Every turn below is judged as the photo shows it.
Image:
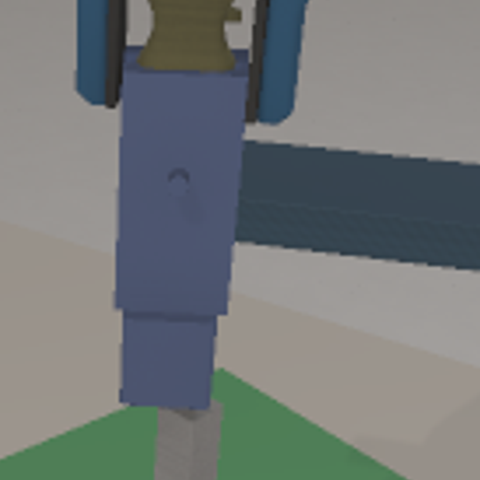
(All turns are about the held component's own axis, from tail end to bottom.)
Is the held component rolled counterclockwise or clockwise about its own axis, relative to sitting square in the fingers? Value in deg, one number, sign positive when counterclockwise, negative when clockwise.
10
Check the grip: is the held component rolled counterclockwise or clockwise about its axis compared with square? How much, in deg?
Counterclockwise, 10°
